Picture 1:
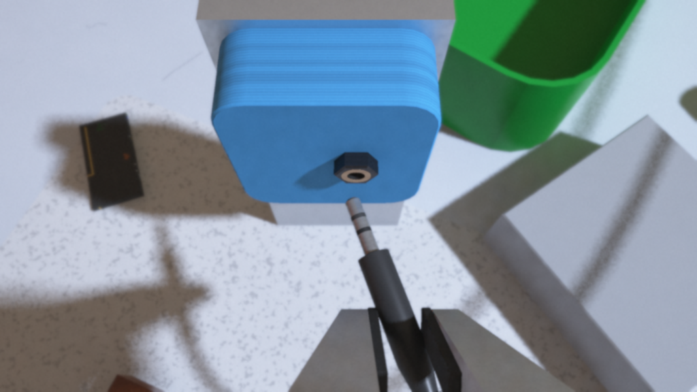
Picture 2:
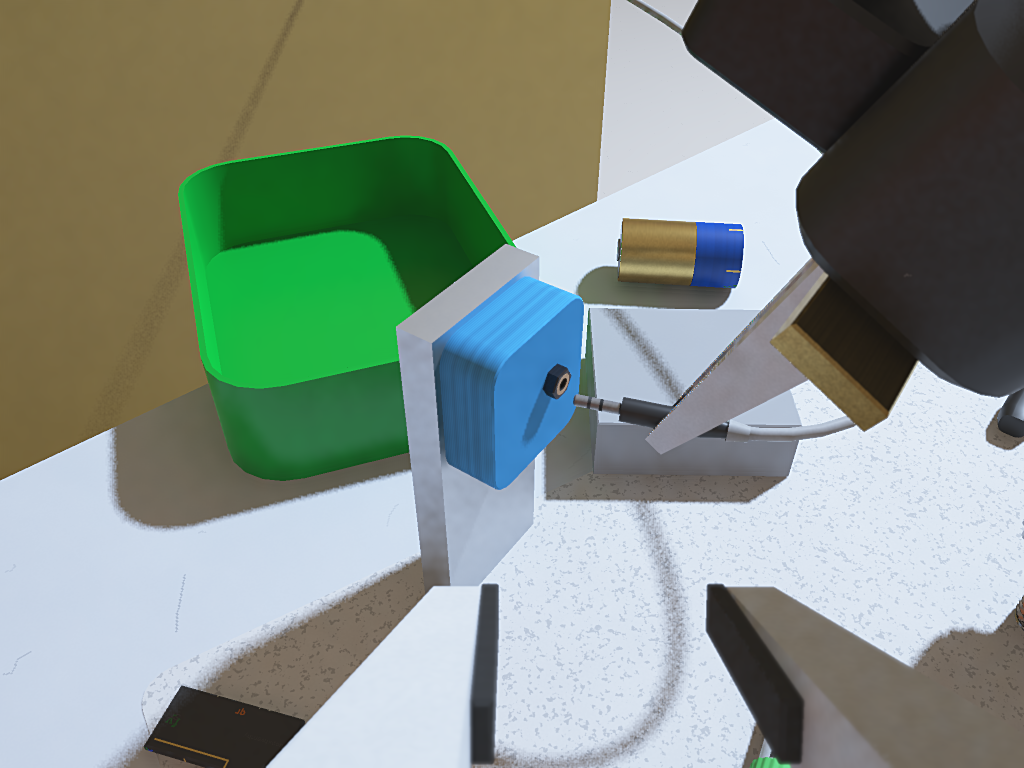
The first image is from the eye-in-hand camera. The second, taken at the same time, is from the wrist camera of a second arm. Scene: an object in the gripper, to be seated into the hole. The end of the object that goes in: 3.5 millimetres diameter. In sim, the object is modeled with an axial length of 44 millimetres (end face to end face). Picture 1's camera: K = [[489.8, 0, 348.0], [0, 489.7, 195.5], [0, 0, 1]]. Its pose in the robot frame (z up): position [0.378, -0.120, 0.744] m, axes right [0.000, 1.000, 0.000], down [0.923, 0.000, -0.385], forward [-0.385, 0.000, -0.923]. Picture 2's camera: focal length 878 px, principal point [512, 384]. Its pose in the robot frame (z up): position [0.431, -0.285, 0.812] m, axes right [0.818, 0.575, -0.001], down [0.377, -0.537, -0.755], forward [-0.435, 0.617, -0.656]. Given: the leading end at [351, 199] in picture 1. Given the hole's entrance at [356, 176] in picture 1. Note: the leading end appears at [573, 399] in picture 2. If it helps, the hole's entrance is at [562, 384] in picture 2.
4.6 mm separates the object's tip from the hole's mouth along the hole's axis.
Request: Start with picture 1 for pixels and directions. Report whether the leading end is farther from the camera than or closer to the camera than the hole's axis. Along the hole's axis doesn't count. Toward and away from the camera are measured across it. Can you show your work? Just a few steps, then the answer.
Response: Picture 1: leading end at [351, 199], hole at [356, 176]
Picture 2: leading end at [573, 399], hole at [562, 384]
Let g be the gap along the axis, d the offset away from picture 1's camera, and s the offset to the right in picture 1
s ≈ -1.0 mm
In picture 1 it looks 5.4 mm out along the axis: 0.91 g + 0.42 d = 5.4
In picture 2 it looks 2.8 mm across the axis (down is positive): 0.7 d - 0.72 s = 2.8
Solving: g = 4.6 mm, d = 3.0 mm
Answer: Farther

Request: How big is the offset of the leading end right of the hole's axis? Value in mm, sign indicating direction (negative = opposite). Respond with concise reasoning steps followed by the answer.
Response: Leading end at [351, 199], hole at [356, 176]
Gap along the axis ≈ 4.6 mm
Pushed straight in, it lands at [351, 181]
Its miss has a component of 4.5 px left
Scale that way ≈ 4.35 px/mm
Offset = 4.5 / 4.35 = 1.0 mm
Answer: -1.0

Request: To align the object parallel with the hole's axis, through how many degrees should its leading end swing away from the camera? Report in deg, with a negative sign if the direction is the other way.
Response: 2

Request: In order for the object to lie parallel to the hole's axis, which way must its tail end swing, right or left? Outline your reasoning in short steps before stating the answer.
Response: Leading end at [351, 199]
30 mm back along its center line: [400, 326]
If it were straight, that would be at [351, 334]
The difference has a component of 48.9 px right
At about 4.83 px/mm, that's 48.9 / 4.83 = 10.1 mm
Its tail end leans asin(10.1 / 30) = 20° that way, so its leading end points left
Answer: Left
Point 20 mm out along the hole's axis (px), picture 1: [356, 261]
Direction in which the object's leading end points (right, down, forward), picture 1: [-0.34, -0.88, 0.34]
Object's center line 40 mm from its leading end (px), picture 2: [711, 427]
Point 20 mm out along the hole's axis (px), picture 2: [622, 410]
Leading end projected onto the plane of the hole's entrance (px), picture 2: [560, 393]
